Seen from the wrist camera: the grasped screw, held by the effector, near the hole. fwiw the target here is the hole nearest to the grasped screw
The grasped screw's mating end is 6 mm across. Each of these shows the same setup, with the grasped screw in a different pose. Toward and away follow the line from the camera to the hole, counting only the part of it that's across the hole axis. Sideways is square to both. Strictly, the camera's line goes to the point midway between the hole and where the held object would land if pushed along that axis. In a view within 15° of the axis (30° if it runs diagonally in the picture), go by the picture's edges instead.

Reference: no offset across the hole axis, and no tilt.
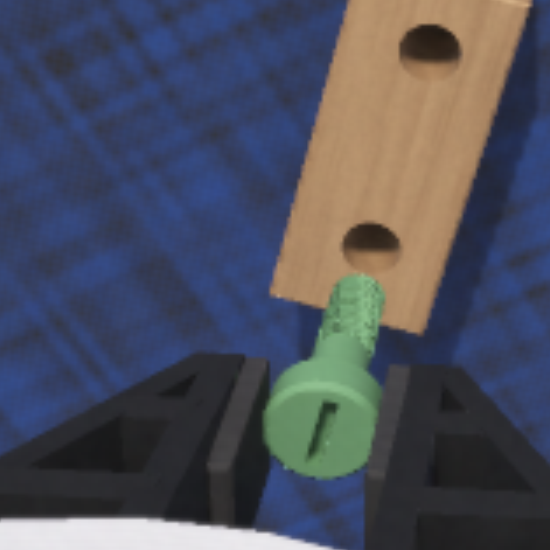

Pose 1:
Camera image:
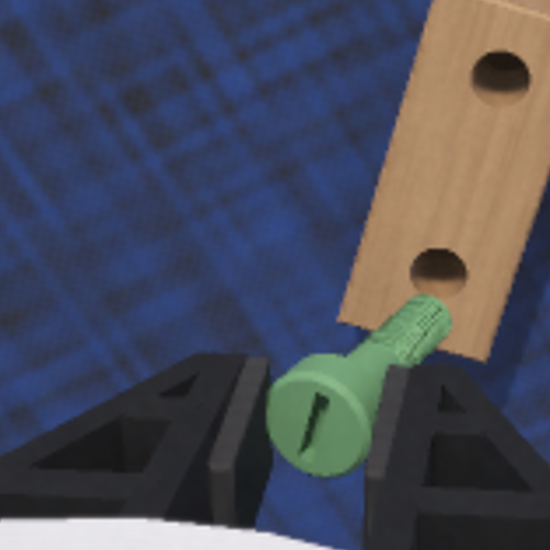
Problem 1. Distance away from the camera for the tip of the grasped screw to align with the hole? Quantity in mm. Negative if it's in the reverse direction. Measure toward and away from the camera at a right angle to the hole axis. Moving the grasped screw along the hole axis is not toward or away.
2

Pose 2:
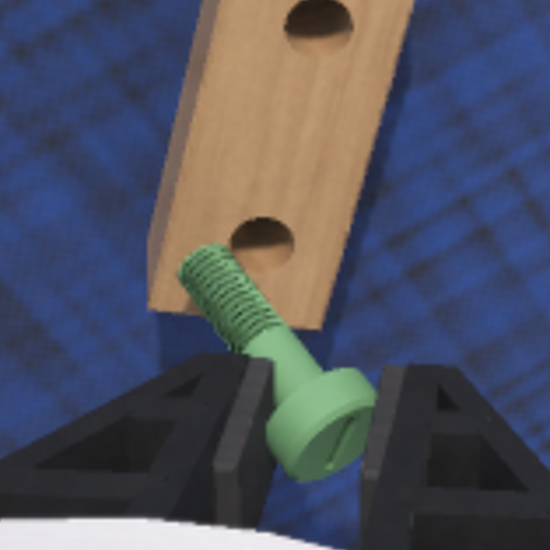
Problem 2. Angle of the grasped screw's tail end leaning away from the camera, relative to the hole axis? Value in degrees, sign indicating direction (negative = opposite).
24
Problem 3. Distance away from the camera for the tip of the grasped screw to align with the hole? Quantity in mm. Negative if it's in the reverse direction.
2

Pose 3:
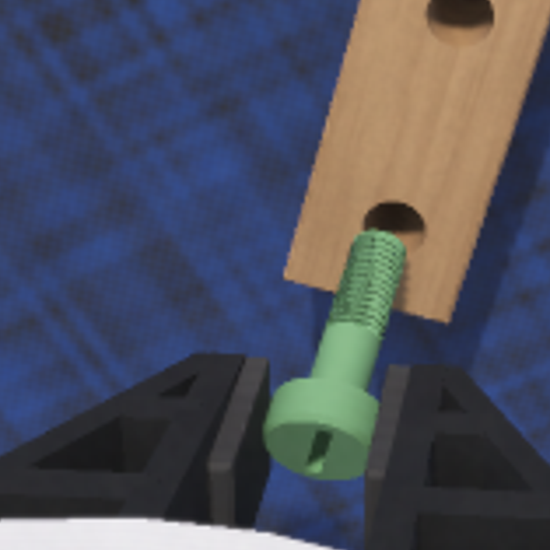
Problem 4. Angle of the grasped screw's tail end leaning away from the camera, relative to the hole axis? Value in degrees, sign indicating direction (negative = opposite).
22
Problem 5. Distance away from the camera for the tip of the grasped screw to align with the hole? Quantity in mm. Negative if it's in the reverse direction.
-1

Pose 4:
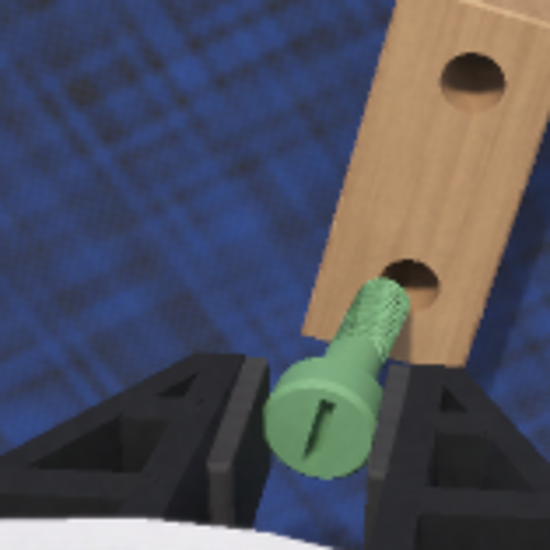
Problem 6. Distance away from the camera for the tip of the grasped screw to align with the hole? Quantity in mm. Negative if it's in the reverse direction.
-1

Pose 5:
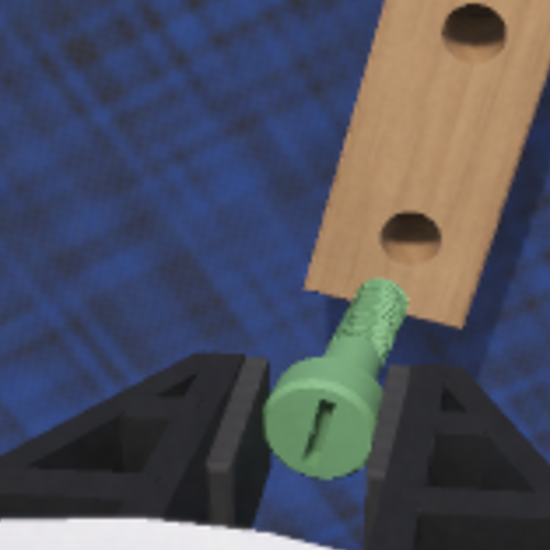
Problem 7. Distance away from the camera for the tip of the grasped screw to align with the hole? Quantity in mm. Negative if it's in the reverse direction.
-5

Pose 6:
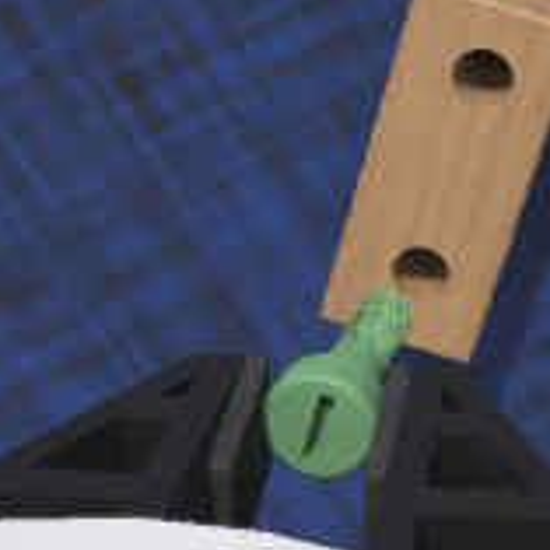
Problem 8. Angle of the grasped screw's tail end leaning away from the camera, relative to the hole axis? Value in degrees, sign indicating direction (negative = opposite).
-1
